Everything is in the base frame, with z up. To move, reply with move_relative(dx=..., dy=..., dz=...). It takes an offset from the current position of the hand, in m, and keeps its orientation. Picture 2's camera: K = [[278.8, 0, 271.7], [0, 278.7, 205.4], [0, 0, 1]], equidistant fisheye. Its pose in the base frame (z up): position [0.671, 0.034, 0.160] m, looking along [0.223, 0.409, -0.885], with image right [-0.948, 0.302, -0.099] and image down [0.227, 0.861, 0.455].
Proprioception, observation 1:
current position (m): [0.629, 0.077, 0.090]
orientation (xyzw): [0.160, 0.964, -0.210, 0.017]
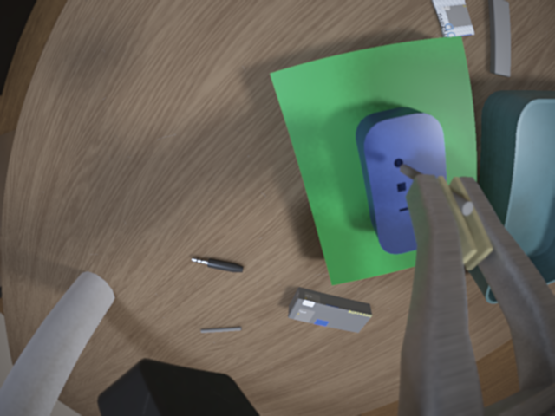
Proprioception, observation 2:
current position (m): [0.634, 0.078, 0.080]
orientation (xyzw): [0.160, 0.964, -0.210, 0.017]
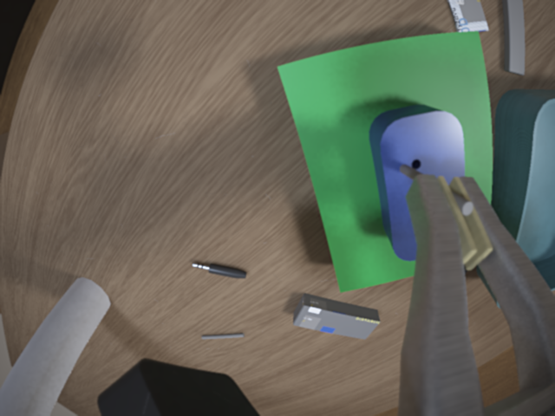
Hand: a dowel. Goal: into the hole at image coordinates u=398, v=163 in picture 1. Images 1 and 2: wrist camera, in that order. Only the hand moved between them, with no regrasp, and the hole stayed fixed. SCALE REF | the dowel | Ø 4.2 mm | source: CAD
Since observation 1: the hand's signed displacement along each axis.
[0.005, 0.001, -0.010]
